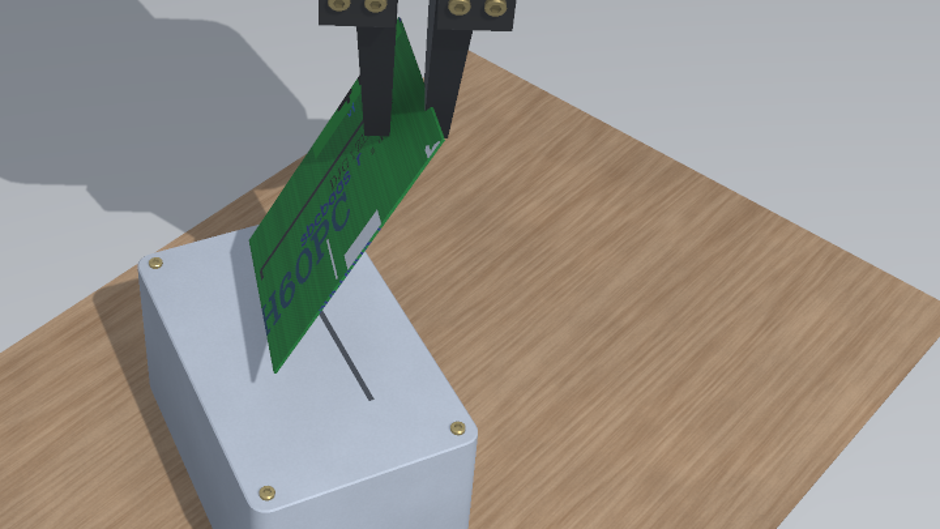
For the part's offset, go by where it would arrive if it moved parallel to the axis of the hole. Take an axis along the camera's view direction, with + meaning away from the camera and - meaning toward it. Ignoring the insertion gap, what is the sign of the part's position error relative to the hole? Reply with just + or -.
-

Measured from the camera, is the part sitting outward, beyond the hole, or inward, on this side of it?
Inward

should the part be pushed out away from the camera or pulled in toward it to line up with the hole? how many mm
pushed out away from the camera, 3.3 mm

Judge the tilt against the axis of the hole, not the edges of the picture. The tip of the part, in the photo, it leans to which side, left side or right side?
left

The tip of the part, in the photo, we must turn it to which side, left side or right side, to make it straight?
right

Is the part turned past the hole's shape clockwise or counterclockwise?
clockwise

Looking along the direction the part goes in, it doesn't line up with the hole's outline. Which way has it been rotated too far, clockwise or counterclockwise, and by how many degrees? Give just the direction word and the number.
clockwise 13

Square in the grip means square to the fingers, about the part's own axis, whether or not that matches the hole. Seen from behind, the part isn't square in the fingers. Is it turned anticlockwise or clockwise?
anticlockwise

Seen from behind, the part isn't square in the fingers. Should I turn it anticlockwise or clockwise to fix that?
clockwise

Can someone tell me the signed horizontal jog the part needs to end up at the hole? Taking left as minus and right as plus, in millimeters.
+20.5 mm

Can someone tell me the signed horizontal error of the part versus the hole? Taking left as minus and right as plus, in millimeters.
-20.5 mm

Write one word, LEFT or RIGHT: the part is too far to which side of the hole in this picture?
LEFT

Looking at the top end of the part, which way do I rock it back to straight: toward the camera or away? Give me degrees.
Toward the camera, 5°

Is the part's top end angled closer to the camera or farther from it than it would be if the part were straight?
It's angled farther from the camera.

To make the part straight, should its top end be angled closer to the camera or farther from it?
It should be angled closer to the camera.
